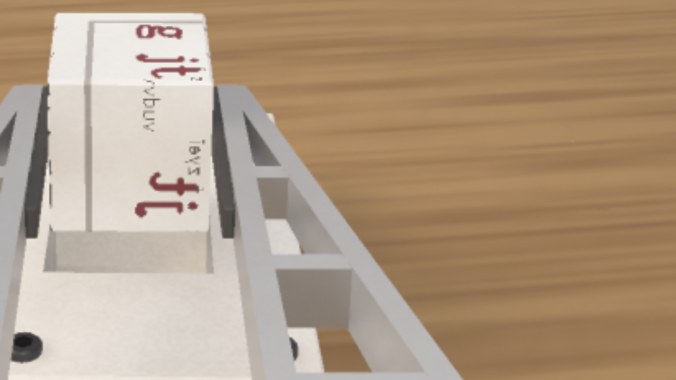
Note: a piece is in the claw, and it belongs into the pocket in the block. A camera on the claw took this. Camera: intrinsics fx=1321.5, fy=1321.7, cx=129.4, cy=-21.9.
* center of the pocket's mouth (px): x=129, y=229
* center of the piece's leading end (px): x=129, y=190
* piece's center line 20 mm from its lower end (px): x=130, y=71
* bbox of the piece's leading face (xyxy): [54, 153, 204, 232]
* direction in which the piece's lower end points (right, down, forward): [-0.01, 0.92, 0.40]
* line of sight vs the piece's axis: 57 deg
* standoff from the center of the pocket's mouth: 7.2 mm
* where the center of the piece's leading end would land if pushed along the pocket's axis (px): x=129, y=233
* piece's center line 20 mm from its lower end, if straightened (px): x=129, y=67
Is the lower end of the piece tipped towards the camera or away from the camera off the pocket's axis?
away
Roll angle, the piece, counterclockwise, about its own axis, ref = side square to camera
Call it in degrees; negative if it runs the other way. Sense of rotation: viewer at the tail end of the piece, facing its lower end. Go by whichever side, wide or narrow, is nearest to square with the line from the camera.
0
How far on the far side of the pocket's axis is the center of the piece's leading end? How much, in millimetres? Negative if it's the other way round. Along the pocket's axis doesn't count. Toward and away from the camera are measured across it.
-1.1
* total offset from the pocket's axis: 1.1 mm
